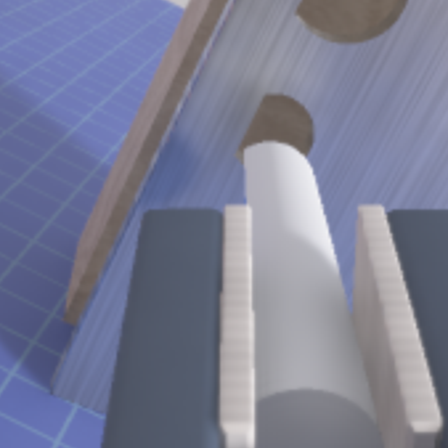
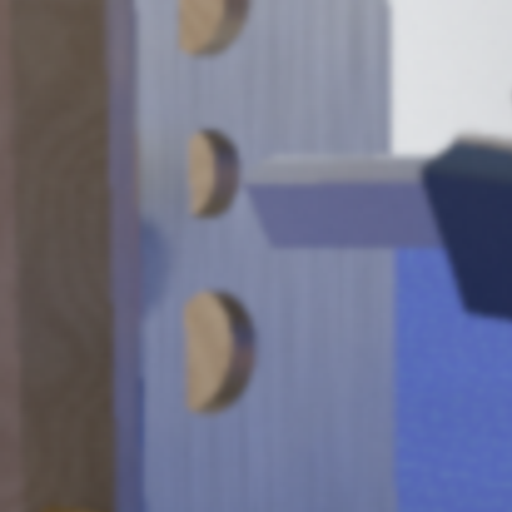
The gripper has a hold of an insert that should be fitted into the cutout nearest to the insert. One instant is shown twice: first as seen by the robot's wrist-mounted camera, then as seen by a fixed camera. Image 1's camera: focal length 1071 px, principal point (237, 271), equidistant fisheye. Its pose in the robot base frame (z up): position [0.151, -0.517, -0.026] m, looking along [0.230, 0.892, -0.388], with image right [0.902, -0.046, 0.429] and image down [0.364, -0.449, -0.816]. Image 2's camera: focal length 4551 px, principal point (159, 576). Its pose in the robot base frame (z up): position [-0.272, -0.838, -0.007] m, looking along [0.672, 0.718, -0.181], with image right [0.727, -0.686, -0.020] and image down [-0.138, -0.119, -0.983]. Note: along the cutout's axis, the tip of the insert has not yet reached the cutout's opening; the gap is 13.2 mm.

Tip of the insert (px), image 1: (269, 185)
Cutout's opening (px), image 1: (271, 134)
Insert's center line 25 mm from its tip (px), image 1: (276, 244)
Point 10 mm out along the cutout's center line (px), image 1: (277, 157)
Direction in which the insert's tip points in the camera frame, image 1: [-0.01, -0.36, 0.93]
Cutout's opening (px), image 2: (208, 174)
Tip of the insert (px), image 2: (274, 203)
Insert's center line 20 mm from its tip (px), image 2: (366, 202)
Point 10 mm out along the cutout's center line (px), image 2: (257, 178)
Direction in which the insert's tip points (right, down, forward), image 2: [-0.62, -0.06, 0.78]
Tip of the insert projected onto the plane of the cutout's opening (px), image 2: (210, 197)
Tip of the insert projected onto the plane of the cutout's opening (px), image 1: (263, 153)

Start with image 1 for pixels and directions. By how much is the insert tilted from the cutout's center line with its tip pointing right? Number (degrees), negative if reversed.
+1.1

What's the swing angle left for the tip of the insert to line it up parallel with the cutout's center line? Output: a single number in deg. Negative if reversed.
+1.1

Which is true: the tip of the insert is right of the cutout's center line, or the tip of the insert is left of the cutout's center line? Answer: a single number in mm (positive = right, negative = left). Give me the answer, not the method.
-2

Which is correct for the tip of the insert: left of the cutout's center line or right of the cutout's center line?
Left

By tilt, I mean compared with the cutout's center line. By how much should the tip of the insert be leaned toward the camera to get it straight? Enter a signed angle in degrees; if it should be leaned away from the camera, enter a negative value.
6.1°

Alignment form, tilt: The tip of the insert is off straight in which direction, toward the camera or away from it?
The tip is off straight by 6.1° away from the camera.

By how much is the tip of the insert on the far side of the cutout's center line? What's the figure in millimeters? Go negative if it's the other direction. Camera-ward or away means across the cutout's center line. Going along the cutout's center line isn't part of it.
+3

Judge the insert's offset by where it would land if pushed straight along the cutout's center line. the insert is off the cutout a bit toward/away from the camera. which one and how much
away, 3 mm

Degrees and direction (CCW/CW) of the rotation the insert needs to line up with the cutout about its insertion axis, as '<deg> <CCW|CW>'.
25.4 CW
